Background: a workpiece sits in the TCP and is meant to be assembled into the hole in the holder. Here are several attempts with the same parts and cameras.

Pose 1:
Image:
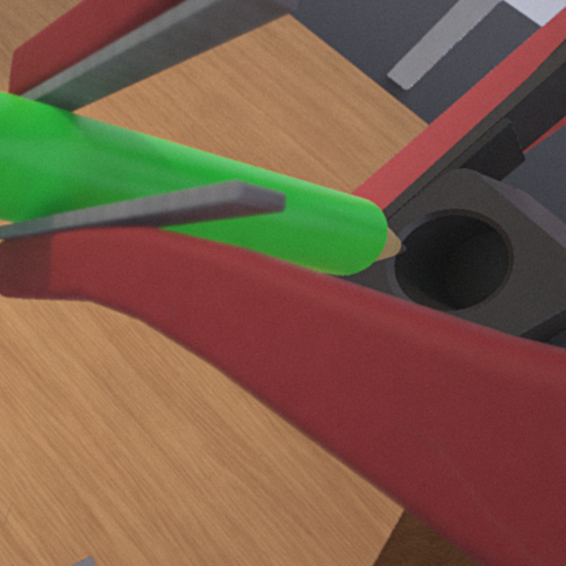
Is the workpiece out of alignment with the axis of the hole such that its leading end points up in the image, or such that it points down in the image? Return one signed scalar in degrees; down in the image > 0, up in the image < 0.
0
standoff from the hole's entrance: 25 mm

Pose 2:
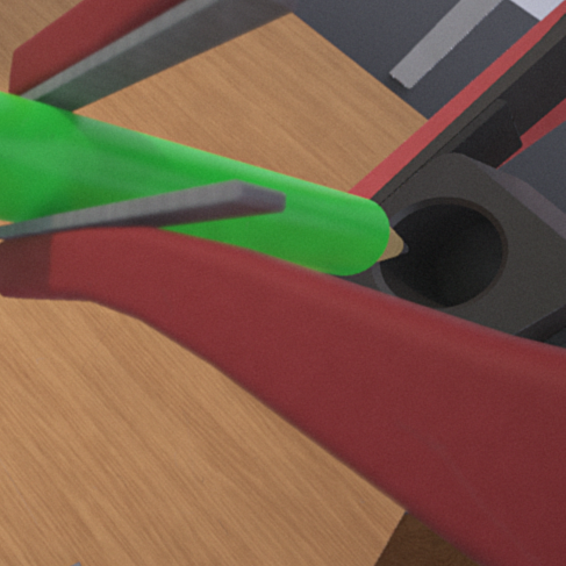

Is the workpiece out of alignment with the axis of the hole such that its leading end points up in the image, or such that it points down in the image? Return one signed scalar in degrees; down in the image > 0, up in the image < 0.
0
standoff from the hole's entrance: 11 mm

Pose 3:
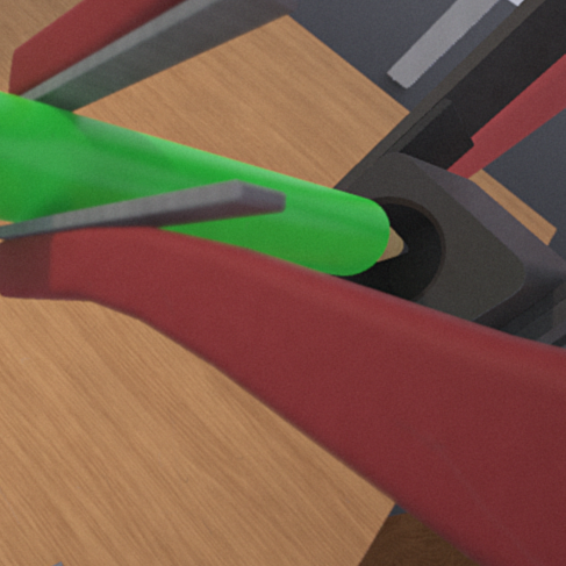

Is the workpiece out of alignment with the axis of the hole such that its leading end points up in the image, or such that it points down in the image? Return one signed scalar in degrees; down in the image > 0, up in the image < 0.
0
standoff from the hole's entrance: 2 mm
